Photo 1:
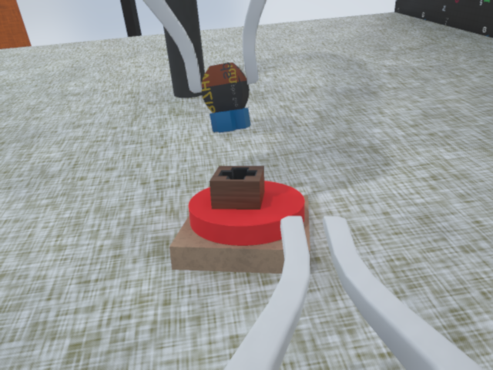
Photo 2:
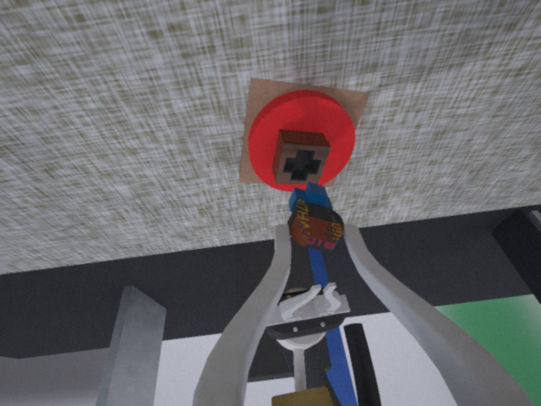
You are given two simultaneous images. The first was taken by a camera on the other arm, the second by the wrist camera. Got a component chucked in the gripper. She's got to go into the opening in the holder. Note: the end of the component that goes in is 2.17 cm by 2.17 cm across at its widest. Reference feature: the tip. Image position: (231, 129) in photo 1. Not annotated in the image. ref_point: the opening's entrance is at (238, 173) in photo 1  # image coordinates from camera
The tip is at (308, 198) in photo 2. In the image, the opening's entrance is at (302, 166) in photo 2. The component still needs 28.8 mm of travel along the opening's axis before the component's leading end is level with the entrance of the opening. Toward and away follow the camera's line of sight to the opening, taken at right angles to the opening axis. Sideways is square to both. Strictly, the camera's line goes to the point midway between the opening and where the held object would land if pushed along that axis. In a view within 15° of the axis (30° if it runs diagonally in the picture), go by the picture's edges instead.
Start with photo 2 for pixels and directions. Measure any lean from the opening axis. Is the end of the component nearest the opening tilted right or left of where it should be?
right
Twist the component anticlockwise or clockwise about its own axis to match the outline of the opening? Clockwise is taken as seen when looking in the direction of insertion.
anticlockwise
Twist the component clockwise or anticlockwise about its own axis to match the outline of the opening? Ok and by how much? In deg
anticlockwise, 10°
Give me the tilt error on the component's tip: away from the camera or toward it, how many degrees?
Away from the camera, 9°
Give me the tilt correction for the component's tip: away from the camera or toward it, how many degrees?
Toward the camera, 9°
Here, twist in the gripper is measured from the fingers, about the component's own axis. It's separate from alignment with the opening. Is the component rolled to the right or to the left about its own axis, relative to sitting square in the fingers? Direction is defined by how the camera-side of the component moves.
right
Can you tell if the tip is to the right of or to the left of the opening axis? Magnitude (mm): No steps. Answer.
left, 3 mm
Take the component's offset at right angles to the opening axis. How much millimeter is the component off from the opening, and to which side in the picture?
3 mm to the left
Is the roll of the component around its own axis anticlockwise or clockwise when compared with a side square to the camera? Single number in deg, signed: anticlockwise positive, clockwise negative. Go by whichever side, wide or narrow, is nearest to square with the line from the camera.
-34
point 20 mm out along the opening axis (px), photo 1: (236, 142)
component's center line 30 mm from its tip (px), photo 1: (223, 78)
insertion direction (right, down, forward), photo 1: [0.04, 0.94, 0.35]
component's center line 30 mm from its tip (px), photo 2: (316, 233)
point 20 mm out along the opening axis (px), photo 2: (309, 185)
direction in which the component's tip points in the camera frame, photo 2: [-0.02, -0.58, 0.81]
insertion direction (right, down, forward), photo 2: [-0.13, -0.67, 0.73]
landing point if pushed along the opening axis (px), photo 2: (298, 169)
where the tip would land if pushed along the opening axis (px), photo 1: (234, 174)
